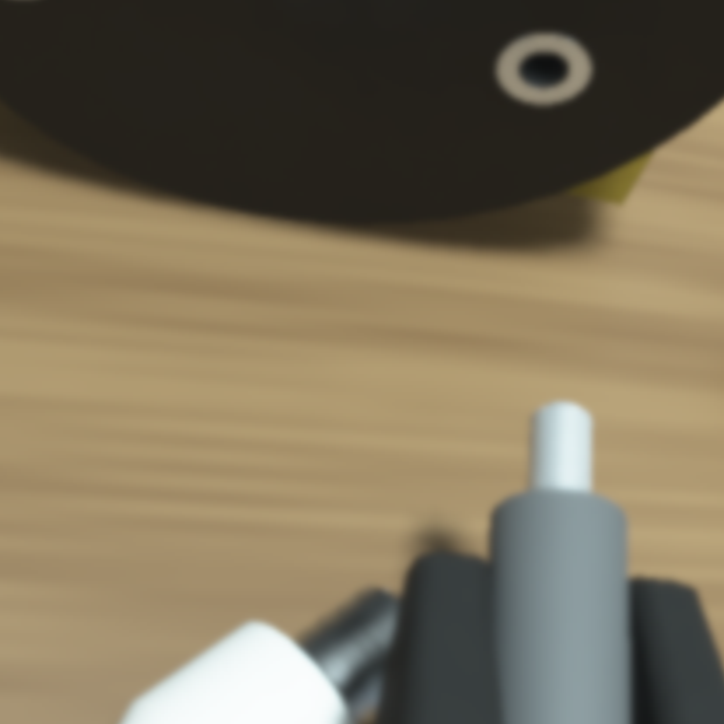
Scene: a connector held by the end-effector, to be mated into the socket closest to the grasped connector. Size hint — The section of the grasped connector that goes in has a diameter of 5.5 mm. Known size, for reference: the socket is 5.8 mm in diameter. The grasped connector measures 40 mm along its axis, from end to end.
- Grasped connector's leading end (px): [560, 414]
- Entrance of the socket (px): [543, 69]
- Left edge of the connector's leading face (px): [539, 414]
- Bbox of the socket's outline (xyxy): [517, 49, 570, 88]
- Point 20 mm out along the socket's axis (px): [546, 206]
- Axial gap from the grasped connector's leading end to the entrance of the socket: 44.1 mm
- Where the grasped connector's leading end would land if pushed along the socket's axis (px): [550, 72]
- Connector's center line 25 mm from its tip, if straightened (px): [572, 681]
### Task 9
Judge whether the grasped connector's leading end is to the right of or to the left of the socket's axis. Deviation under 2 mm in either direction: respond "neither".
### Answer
neither
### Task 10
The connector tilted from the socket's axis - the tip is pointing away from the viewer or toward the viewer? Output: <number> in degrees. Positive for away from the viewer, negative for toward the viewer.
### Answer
1.7
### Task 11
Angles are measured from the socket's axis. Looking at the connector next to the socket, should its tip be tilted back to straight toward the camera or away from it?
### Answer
Its tip should be tilted back toward the camera.
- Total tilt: 3.5°
